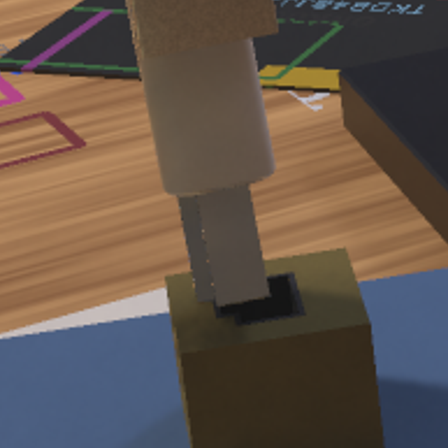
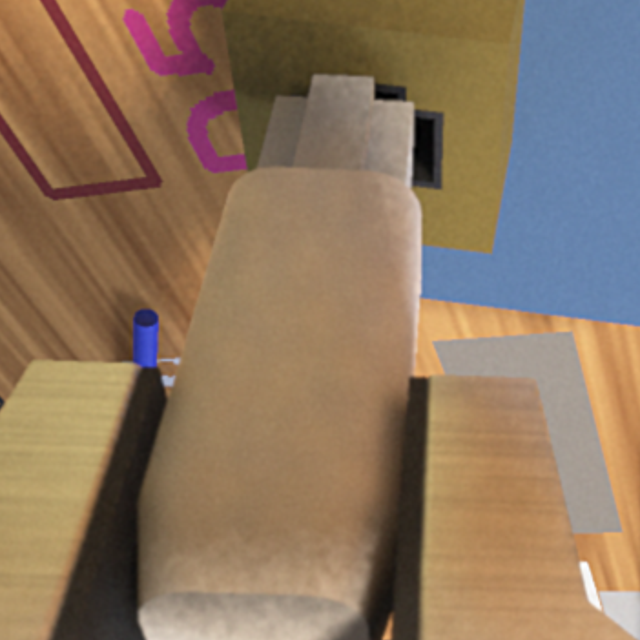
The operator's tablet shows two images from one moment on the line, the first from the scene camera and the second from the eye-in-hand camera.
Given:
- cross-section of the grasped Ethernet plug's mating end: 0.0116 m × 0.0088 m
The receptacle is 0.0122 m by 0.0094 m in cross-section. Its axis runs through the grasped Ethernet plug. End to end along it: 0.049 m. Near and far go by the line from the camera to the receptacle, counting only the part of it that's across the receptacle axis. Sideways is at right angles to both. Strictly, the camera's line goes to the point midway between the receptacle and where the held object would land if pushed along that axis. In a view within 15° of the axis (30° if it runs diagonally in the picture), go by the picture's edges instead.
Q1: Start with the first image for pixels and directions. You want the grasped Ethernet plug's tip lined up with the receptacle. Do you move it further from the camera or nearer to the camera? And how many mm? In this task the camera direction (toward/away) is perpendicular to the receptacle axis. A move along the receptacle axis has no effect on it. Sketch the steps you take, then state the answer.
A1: The first image: tip at (240,289), receptacle at (265,298)
The second image: tip at (346,130), receptacle at (368,143)
Let g be the gap along the axis, d the offset away from the first image's camera, and s the offset to the right in the first image
s ≈ -3.0 mm
In the first image it looks 1.6 mm out along the axis: 0.91 g + 0.41 d = 1.6
In the second image it looks -2.2 mm across the axis (right is positive): 0.97 d + 0.24 s = -2.2
Solving: g = 2.4 mm, d = -1.5 mm
Answer: 1.5 mm further
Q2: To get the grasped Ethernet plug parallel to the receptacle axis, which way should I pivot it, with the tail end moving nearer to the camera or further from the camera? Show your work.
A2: If it were straight, the grasped Ethernet plug would be seen about 66° from end-on
It's seen about 73° from end-on
Its tail end leans 73 - 66 = 7° further from the camera, so its tip points nearer to the camera
Answer: Nearer
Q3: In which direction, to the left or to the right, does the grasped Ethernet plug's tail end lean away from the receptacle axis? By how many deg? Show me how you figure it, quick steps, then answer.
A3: Tip at (240,289)
30 mm back along its center line: (196,61)
If it were straight, that would be at (211,67)
The difference has a component of 14.5 px to the left
At about 8.22 px/mm, that's 14.5 / 8.22 = 1.8 mm
Its tail end leans asin(1.8 / 30) = 3° that way, so its tip points to the right
Answer: 3 degrees left
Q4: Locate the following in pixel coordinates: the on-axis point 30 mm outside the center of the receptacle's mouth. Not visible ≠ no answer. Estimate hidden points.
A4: (237,79)
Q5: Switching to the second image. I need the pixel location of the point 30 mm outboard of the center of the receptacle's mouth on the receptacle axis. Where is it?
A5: (283,396)
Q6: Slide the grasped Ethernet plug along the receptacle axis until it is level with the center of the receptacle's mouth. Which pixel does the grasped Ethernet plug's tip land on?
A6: (352,114)
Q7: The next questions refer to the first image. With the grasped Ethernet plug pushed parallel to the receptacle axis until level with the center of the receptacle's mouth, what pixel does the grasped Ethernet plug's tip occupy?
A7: (242,307)
